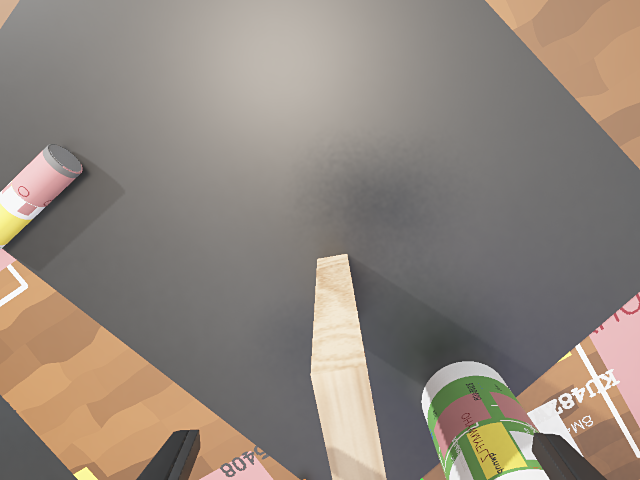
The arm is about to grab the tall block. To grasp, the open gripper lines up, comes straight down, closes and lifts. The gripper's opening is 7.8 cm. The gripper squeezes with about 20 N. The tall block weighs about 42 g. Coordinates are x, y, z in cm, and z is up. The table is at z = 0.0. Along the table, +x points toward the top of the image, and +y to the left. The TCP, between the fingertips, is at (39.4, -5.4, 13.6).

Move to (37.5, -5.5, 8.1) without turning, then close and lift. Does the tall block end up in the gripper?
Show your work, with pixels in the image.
Open fingertips: (246, 381) and (461, 383)
Their height above the table: 8.1 cm
Way in: clear.
The fingers overlap it by 3.4 cm from their tips.
Width at the pads: 1.6 cm
Once gripped, the pads press on it head-on.
Weight: about 42 g
Center of mass: (342, 339), 0.5 cm horizontally from the middle of where it's gripped
The pads can hold that.
Answer: Yes.

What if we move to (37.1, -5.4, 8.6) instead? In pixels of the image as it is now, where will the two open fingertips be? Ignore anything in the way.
(242, 400) and (461, 402)
